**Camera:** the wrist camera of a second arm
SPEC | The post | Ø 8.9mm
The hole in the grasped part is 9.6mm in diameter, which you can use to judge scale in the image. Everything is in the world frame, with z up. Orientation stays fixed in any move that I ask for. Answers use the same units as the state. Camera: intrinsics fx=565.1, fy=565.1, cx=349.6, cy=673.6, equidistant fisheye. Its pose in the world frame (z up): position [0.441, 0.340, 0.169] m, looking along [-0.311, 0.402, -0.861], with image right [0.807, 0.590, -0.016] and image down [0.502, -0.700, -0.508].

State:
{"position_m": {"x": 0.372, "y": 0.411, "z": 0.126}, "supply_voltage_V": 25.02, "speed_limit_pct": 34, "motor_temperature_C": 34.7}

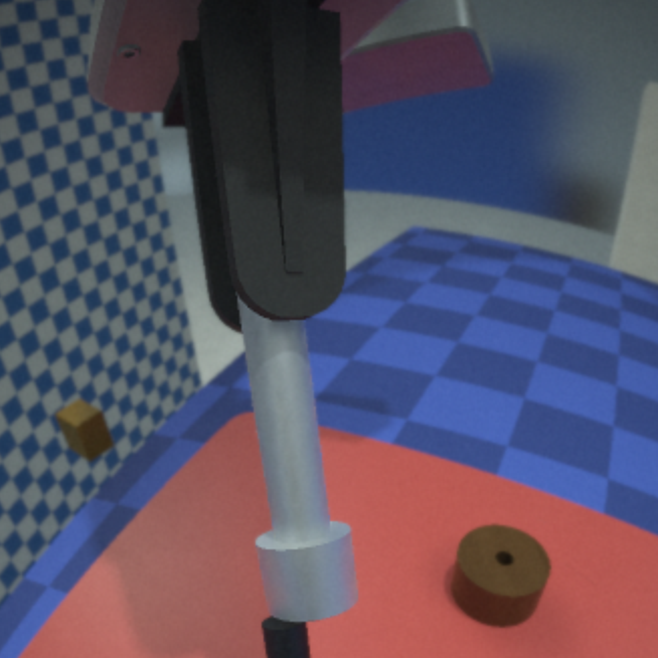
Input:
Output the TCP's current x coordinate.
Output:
0.372

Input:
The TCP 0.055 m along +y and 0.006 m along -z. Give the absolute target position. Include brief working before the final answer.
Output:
Now at {"x": 0.372, "y": 0.411, "z": 0.126}
Move by {"x": 0.000, "y": 0.055, "z": -0.006}
x: 0.372 + 0.000 = 0.372
y: 0.411 + 0.055 = 0.466
z: 0.126 - 0.006 = 0.120
=> {"x": 0.372, "y": 0.466, "z": 0.120}

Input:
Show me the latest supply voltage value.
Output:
25.02 V
